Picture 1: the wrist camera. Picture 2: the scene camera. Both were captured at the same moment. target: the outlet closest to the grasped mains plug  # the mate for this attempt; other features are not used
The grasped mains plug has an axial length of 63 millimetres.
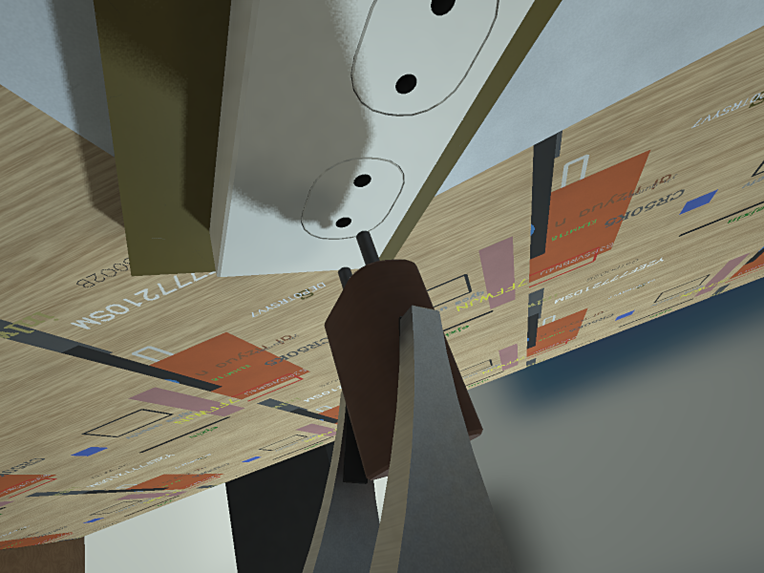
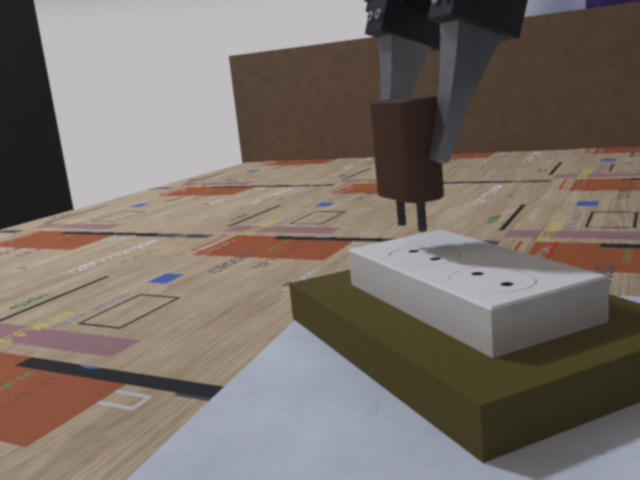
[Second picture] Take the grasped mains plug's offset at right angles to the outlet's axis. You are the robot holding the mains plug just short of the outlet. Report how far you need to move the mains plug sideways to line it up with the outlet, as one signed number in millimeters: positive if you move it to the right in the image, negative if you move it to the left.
+5.0 mm

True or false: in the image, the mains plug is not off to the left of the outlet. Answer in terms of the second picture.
False

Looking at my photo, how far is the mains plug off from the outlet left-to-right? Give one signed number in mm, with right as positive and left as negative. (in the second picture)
-5.0 mm

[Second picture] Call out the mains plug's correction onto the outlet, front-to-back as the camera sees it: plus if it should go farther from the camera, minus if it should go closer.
-8.4 mm

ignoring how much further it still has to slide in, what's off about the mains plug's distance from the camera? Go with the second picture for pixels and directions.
it's too far
